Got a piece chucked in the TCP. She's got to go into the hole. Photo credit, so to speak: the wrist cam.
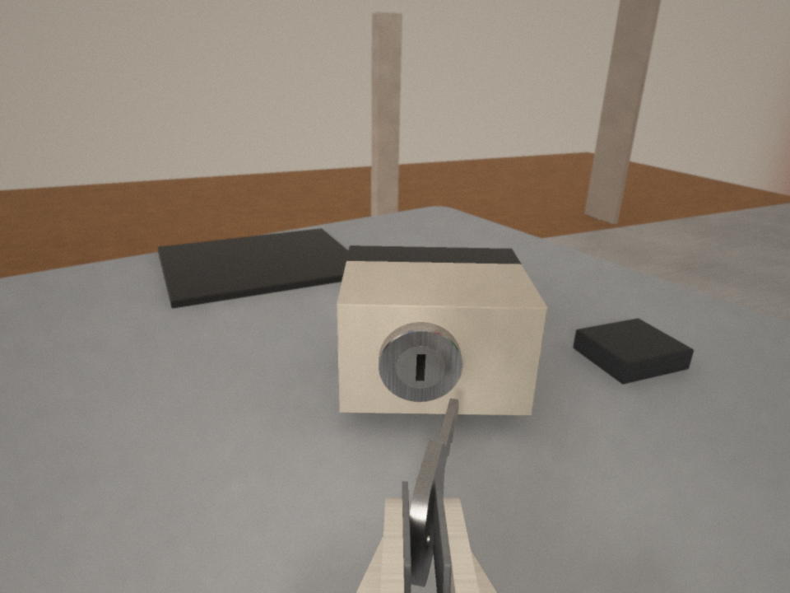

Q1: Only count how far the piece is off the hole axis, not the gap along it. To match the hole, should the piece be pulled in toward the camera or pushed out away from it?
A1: Pulled in
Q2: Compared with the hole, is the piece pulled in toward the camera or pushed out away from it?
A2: Pushed out
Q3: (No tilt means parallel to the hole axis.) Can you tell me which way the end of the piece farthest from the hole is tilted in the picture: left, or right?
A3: Left
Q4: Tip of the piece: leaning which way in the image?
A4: Right
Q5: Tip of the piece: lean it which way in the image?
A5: Left
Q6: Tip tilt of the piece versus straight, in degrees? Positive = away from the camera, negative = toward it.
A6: +3°
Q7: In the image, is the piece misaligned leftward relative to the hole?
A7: No
